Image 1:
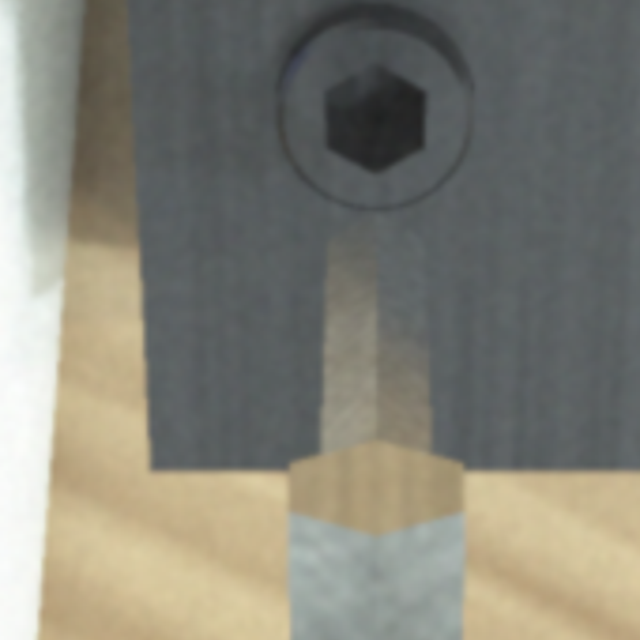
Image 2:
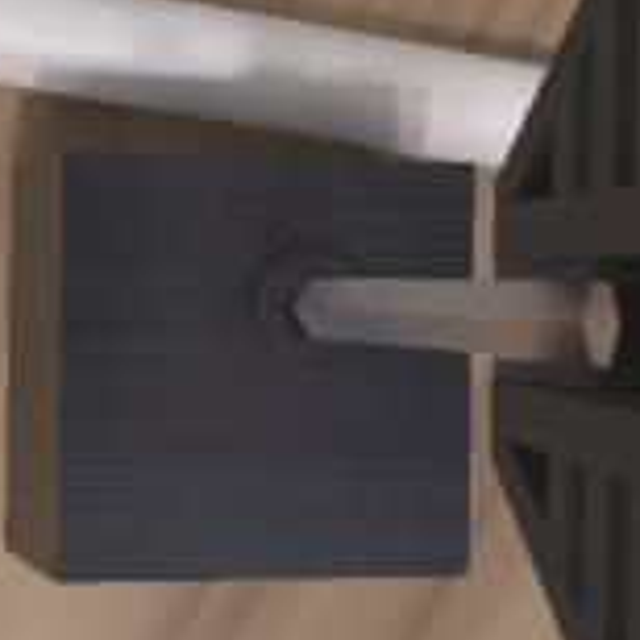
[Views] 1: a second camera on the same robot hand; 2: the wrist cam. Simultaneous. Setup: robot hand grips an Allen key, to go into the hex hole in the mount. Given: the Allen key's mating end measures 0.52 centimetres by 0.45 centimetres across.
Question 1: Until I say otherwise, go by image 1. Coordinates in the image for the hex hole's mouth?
(375, 119)
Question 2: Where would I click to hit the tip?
(376, 263)
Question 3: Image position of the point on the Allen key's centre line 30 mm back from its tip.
(376, 578)
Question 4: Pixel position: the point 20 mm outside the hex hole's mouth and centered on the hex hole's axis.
(375, 290)
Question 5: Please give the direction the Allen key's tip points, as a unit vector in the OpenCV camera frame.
[0.00, -0.61, 0.79]
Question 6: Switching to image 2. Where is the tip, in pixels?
(325, 307)
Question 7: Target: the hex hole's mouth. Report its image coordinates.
(315, 305)
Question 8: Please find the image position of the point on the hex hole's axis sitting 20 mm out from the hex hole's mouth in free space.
(383, 309)
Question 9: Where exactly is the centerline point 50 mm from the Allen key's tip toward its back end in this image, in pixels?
(540, 319)
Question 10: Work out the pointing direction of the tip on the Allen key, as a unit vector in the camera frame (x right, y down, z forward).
[-0.31, -0.01, 0.95]
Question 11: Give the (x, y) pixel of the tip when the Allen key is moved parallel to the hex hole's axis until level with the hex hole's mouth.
(288, 305)
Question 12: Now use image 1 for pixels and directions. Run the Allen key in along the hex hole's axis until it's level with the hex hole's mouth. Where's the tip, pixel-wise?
(376, 164)
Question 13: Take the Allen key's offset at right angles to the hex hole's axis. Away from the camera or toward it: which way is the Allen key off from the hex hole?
away
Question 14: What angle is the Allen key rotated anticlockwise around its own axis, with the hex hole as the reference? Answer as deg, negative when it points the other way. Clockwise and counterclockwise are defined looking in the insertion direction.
0.0
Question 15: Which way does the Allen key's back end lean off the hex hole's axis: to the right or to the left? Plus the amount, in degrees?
0.0 deg
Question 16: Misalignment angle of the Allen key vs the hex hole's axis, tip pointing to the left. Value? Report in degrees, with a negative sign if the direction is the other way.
0.0
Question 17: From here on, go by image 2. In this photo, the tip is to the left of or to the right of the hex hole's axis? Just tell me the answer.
left
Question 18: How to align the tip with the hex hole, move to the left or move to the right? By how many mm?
right, 2 mm
